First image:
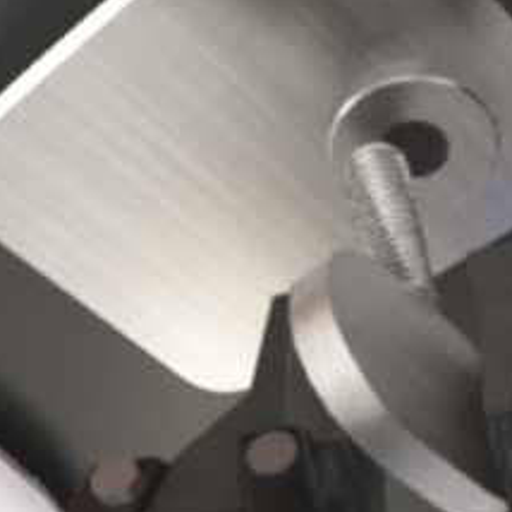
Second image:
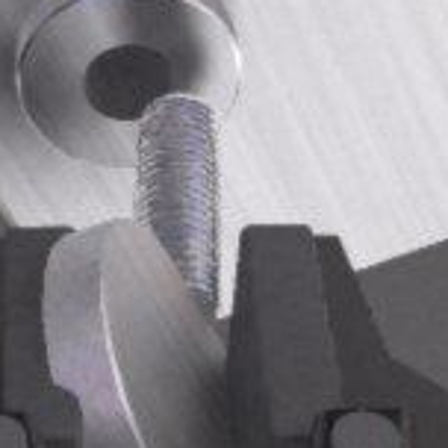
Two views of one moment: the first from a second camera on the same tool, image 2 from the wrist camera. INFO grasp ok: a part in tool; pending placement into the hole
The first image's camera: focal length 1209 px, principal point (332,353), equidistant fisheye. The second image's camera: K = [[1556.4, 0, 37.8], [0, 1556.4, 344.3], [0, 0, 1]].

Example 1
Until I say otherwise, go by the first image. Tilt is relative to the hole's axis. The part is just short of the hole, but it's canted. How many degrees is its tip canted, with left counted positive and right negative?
+5°

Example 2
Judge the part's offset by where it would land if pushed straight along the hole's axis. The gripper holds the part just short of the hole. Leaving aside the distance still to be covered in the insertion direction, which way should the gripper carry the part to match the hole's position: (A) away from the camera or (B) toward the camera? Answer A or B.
A

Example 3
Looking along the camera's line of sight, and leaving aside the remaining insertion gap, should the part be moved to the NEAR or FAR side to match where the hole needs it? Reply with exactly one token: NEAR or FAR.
FAR

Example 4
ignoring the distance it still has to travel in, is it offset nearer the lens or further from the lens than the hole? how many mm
nearer the lens, 0.9 mm

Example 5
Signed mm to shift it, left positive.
-4.9 mm
